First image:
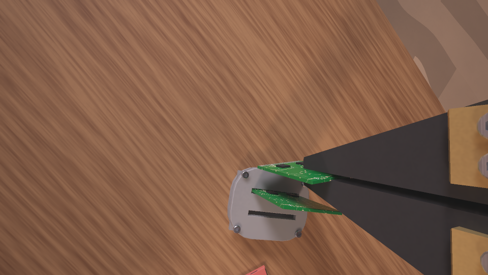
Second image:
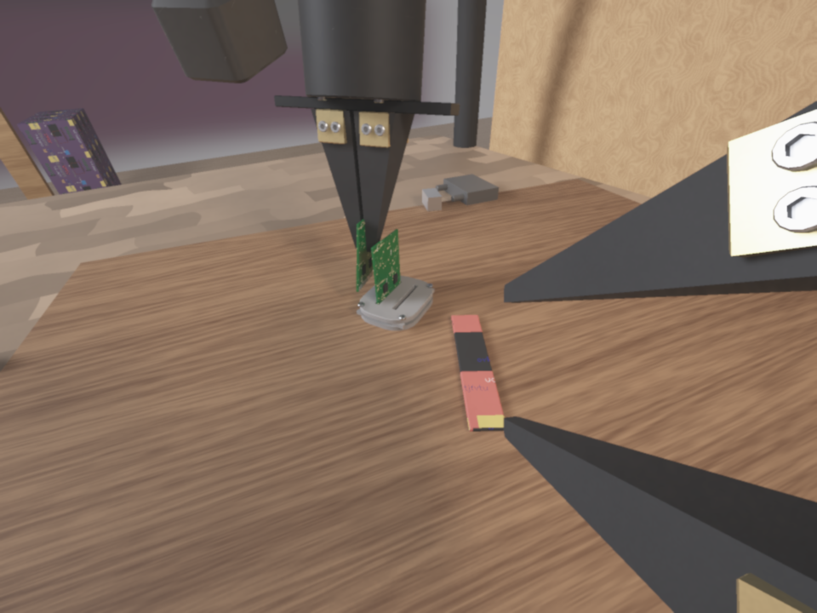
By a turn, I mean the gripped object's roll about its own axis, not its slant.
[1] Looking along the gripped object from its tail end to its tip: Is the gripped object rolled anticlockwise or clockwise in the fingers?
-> anticlockwise

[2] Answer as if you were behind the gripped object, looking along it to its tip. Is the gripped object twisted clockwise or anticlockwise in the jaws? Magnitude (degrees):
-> anticlockwise, 4.8°
